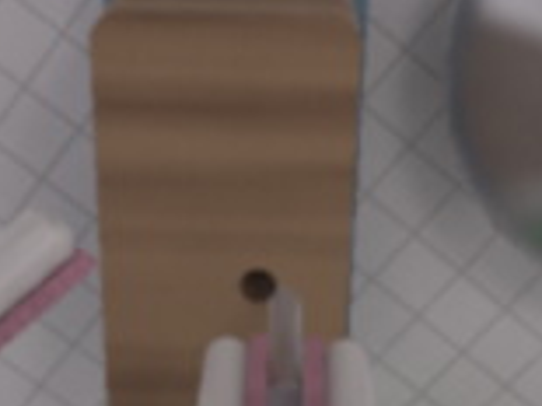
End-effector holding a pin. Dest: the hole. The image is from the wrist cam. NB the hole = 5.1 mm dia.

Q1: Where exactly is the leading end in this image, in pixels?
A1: (284, 285)

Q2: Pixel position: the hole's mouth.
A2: (258, 286)

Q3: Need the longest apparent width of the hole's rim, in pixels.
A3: 37

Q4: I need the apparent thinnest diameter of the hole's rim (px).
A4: 35

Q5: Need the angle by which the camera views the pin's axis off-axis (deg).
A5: 23

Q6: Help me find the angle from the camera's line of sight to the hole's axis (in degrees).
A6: 23

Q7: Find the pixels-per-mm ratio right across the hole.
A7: 7.3

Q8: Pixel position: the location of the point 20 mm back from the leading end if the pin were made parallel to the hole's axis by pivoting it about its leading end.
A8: (282, 348)

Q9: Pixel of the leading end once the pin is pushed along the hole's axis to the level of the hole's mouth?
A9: (284, 284)

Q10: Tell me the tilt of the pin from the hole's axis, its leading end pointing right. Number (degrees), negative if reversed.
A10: -1

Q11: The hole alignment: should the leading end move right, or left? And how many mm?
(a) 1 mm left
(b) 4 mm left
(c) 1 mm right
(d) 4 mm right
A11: b

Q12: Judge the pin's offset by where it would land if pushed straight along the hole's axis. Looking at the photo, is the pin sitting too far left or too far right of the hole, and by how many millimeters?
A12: Too far right, 4 mm
